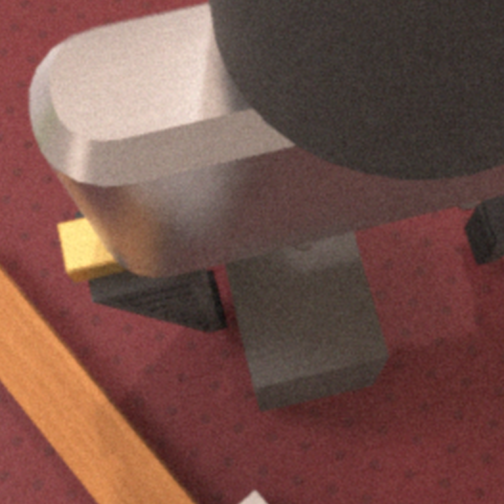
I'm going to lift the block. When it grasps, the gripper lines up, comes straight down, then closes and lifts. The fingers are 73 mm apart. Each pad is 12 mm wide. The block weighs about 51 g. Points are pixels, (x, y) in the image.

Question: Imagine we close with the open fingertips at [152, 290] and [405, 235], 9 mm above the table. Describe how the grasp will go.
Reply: It's held firmly, and lifts cleanly.
